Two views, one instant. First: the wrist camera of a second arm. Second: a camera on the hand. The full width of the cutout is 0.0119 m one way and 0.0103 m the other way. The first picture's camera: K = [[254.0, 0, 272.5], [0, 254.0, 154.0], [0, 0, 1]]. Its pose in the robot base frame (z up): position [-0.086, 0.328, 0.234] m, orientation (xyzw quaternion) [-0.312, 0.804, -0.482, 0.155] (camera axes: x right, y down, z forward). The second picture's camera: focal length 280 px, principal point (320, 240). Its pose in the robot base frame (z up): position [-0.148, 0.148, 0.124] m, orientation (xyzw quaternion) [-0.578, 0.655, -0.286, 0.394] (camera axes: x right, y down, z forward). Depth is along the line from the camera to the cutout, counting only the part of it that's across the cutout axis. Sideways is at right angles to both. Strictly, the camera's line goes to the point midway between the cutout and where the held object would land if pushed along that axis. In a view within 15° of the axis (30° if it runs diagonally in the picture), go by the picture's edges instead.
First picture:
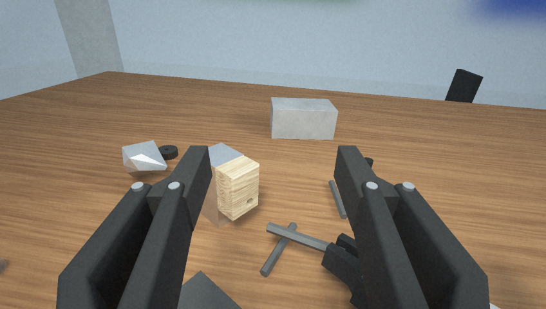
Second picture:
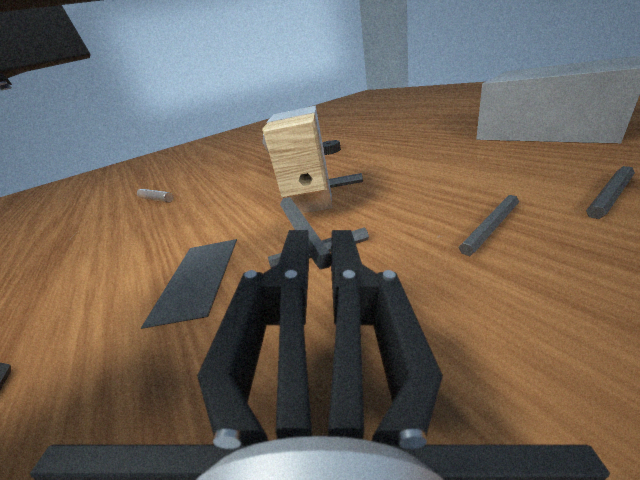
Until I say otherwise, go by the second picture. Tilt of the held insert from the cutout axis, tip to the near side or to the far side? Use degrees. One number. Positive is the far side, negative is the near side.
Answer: +6
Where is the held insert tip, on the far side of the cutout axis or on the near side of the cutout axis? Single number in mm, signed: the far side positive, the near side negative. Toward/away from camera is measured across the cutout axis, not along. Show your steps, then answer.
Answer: The second picture: tip at (286, 203), cutout at (305, 179)
The first picture: tip at (267, 226), cutout at (249, 202)
Let g be the gap along the axis, d the offset away from the second picture's camera, and s the offset to the right in the second picture
s ≈ -10.6 mm
In the second picture it looks 17.8 mm out along the axis: 0.35 g + 0.93 d + 0.06 s = 17.8
In the first picture it looks 28.7 mm out along the axis: 0.83 g + 0.26 d + 0.49 s = 28.7
Solving: g = 39.3 mm, d = 5.1 mm
Answer: +5.1
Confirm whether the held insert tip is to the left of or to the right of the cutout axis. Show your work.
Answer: Tip at (286, 203), cutout at (305, 179)
Gap along the axis ≈ 39.1 mm
Pushed straight in, it lands at (291, 183)
Its miss has a component of 13.1 px left
Scale that way ≈ 1.23 px/mm
Offset = 13.1 / 1.23 = 10.7 mm
Answer: Left
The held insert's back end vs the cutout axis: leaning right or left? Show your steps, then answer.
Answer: Tip at (286, 203)
50 mm back along its center line: (308, 236)
If it were straight, that would be at (277, 242)
The difference has a component of 29.3 px right
At about 1.82 px/mm, that's 29.3 / 1.82 = 16.1 mm
Its back end leans asin(16.1 / 50) = 19° that way, so its tip points left
Answer: Right
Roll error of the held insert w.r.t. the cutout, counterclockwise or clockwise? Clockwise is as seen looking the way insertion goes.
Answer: Clockwise
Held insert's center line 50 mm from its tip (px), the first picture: (316, 244)
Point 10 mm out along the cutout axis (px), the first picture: (255, 206)
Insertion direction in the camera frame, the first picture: [-0.74, -0.36, 0.56]
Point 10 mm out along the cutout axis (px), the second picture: (305, 184)
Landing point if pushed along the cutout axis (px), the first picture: (241, 208)
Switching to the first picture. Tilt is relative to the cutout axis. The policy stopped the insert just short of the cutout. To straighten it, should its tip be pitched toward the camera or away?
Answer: Its tip should be pitched away from the camera.
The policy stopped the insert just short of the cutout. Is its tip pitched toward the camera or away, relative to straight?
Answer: Its tip is pitched toward the camera.
